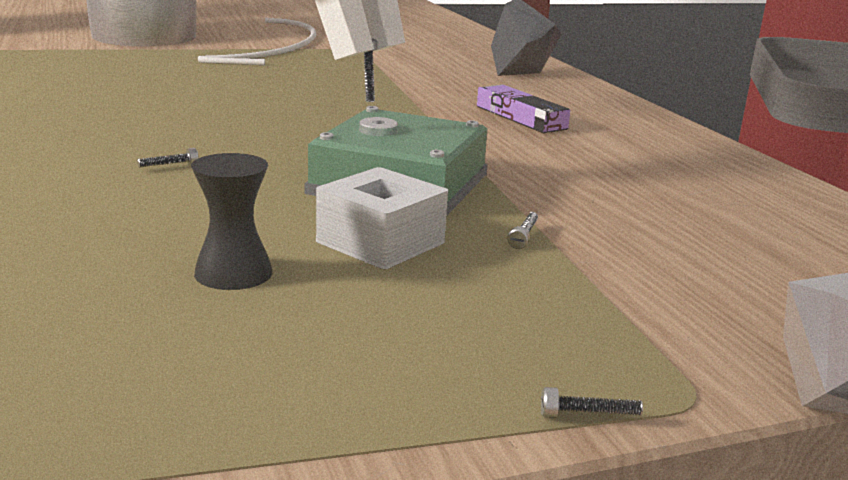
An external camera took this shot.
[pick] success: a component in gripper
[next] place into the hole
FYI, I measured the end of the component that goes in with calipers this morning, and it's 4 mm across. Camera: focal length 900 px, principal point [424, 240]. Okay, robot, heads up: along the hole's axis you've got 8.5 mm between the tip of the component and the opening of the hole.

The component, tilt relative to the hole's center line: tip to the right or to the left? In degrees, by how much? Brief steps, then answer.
Tip at [370, 101]
10 mm back along its center line: [369, 77]
If it were straight, that would be at [371, 77]
The difference has a component of 1.7 px to the left
At about 2.46 px/mm, that's 1.7 / 2.46 = 0.7 mm
Its tail end leans asin(0.7 / 10) = 4° that way, so its tip points to the right
=> right, 4°

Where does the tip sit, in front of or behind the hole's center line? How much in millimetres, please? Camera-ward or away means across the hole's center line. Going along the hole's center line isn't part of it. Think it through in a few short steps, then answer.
Tip at [370, 101], hole at [378, 122]
Gap along the axis ≈ 8.5 mm
Pushed straight in, it lands at [369, 121]
Its miss has a component of 0.7 px away from the viewer
Scale that way ≈ 0.66 px/mm
Offset = 0.7 / 0.66 = 1.1 mm
=> behind, 1.1 mm
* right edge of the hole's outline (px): [385, 122]
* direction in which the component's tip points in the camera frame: [0.02, 0.92, 0.40]
